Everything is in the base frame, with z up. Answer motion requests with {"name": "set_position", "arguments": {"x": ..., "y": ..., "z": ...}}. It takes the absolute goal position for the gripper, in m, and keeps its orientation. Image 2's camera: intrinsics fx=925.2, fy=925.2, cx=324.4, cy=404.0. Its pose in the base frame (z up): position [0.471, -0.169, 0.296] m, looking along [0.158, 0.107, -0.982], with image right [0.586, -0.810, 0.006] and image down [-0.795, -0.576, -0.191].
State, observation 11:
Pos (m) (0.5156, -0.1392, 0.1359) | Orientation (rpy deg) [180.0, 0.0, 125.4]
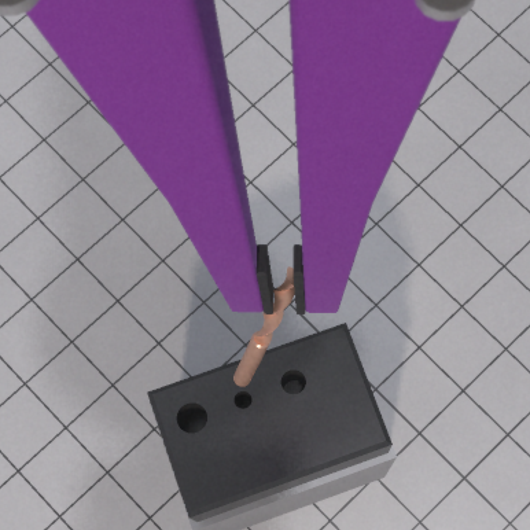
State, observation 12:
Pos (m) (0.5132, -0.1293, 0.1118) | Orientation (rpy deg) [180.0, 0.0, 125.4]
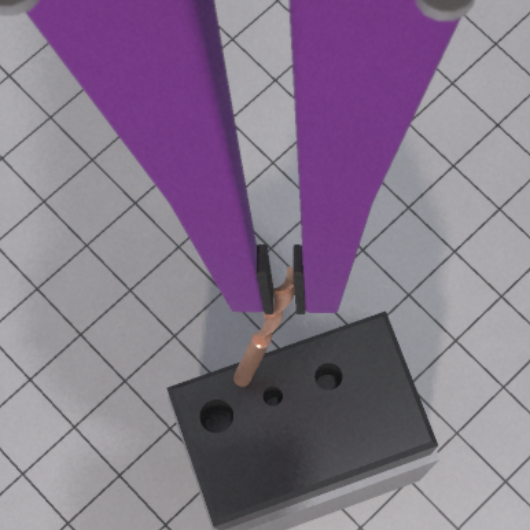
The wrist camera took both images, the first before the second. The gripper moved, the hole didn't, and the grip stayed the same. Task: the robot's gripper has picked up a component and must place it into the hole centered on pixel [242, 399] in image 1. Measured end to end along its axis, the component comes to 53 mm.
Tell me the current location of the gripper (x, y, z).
(0.5132, -0.1293, 0.1118)
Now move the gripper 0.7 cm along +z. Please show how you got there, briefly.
Now at (0.5132, -0.1293, 0.1118)
Move by (0.0000, 0.0000, 0.0070)
x: 0.5132 + 0.0000 = 0.5132
y: -0.1293 + 0.0000 = -0.1293
z: 0.1118 + 0.0070 = 0.1188
So: {"name": "set_position", "arguments": {"x": 0.5132, "y": -0.1293, "z": 0.1188}}
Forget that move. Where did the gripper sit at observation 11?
(0.5156, -0.1392, 0.1359)
